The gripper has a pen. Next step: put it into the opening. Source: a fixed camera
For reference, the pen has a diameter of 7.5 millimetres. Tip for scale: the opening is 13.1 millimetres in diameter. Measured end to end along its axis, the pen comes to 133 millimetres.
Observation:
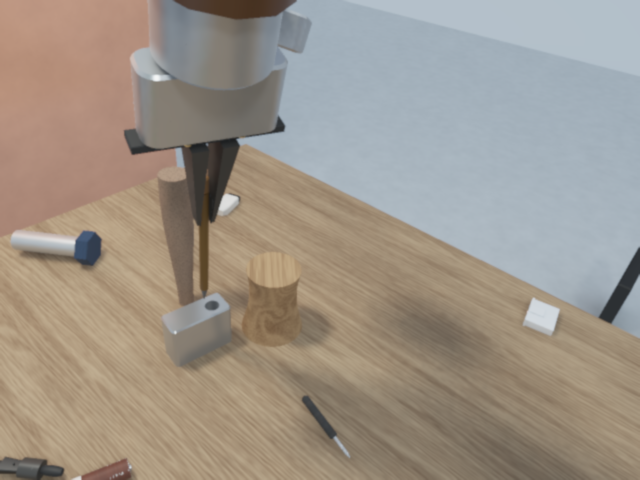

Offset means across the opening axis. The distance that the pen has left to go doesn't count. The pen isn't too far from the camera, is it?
No, it isn't.
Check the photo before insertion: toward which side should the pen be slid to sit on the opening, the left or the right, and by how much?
The right, 6.3 mm
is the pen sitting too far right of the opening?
no
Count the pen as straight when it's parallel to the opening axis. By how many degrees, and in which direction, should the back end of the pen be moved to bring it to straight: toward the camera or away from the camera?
9°, away from the camera
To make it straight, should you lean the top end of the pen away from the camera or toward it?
away
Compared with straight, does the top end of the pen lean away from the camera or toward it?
toward
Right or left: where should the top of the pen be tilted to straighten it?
left
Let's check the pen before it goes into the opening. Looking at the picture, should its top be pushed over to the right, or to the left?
Left
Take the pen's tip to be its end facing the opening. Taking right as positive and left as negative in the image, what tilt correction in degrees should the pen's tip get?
2°
